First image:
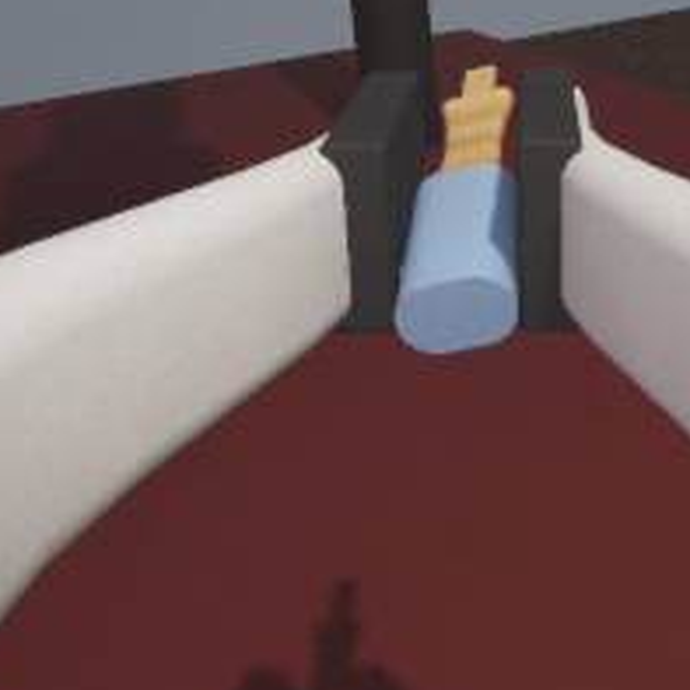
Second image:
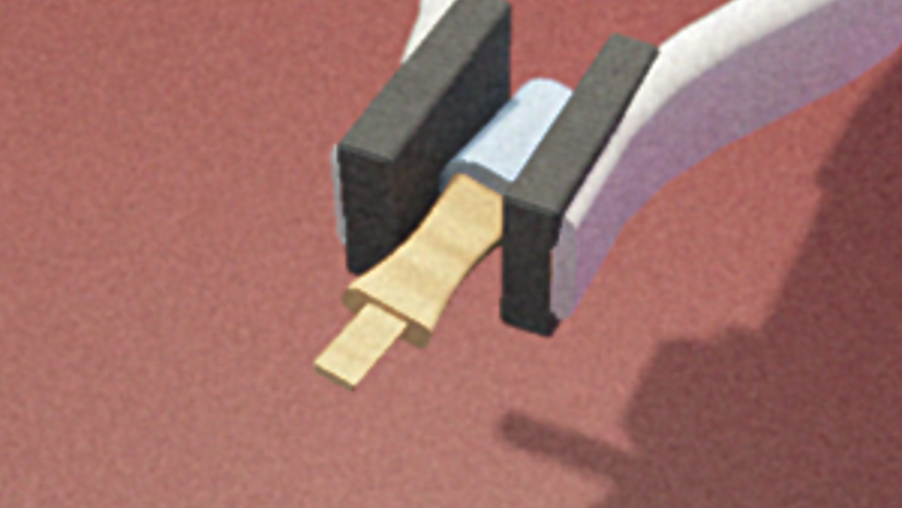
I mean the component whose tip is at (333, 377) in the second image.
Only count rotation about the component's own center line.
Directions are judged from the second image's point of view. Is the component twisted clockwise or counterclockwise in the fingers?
Clockwise

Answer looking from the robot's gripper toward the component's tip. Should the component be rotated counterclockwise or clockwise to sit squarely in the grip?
Clockwise

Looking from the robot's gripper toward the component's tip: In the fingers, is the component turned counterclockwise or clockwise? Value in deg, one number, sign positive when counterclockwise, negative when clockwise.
14
